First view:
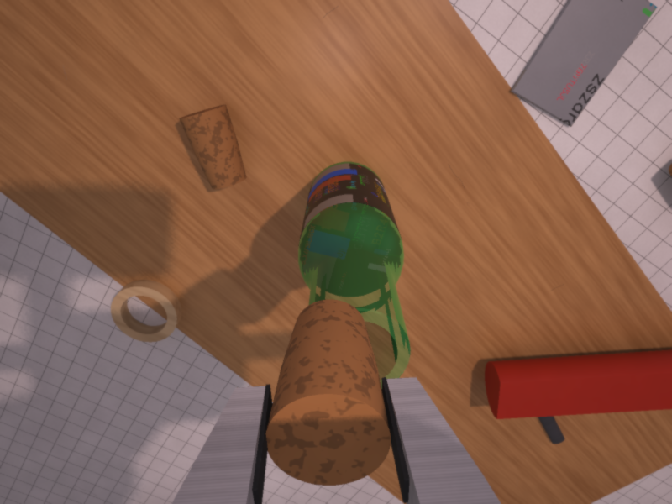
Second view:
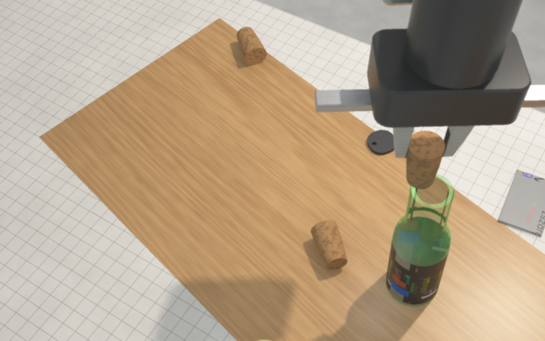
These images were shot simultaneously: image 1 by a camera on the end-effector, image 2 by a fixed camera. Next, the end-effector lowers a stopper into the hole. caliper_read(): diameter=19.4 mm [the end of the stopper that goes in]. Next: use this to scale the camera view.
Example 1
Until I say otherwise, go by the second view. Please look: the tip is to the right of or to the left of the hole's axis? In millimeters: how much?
8.4 mm left
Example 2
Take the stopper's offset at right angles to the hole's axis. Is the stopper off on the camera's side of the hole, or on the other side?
the other side
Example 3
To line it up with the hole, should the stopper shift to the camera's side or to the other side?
the camera's side
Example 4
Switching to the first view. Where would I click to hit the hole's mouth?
[356, 354]
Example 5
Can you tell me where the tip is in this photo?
[330, 329]
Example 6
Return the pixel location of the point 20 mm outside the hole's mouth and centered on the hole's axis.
[360, 417]
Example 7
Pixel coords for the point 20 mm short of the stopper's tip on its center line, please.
[329, 390]
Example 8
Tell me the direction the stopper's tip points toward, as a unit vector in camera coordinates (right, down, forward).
[0.00, -0.42, 0.91]
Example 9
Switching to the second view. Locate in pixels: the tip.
[420, 178]
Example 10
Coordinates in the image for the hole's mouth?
[432, 190]
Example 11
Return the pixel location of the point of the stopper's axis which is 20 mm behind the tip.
[424, 157]
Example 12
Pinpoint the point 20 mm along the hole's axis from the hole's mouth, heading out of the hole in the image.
[436, 170]
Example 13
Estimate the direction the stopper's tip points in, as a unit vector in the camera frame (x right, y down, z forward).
[0.05, 0.59, 0.80]
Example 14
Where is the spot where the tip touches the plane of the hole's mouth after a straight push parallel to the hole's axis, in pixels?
[419, 179]
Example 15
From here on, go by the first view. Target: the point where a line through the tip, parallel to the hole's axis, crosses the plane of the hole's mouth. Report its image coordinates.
[330, 326]
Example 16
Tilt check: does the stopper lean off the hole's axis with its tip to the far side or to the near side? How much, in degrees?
0 degrees
